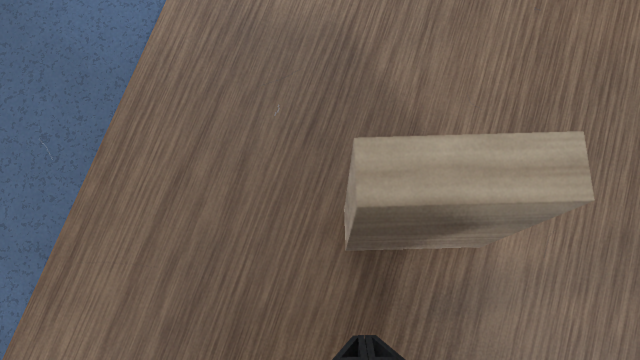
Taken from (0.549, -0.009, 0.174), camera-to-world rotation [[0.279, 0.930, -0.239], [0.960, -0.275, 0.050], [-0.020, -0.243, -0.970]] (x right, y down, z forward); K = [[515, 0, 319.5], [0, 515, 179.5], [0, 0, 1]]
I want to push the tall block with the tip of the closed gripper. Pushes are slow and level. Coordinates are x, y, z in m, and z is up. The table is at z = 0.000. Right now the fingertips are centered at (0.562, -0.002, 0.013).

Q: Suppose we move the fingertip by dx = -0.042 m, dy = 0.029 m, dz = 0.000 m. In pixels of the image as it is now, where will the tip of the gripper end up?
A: (410, 188)

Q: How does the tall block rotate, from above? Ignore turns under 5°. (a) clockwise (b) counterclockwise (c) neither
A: a

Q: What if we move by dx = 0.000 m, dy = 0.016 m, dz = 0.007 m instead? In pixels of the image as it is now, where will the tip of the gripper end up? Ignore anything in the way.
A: (419, 331)

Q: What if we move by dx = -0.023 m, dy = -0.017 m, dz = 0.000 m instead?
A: (287, 285)

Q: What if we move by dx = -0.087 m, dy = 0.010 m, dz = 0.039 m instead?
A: (312, 14)

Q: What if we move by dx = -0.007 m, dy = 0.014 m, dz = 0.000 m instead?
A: (400, 309)

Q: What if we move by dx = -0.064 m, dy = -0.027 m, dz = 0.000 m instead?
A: (224, 170)
